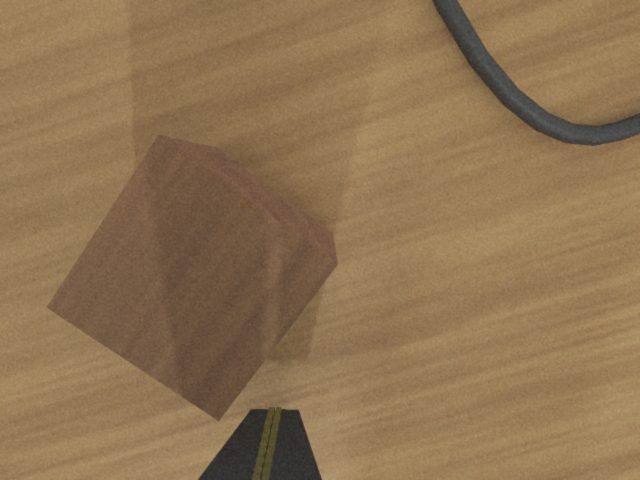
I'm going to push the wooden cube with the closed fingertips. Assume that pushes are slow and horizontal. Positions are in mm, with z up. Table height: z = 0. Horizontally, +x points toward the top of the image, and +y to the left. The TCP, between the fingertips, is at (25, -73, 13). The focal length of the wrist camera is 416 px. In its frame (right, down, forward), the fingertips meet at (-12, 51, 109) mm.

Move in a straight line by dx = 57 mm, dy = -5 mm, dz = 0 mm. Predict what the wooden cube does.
It slides, and turns counterclockwise by about 40° (seen from above).
